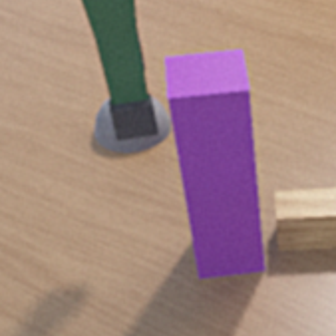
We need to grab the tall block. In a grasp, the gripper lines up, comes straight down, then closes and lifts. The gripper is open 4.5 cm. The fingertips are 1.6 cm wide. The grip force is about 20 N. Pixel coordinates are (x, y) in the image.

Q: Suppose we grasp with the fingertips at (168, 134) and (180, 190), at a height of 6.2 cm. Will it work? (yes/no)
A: yes
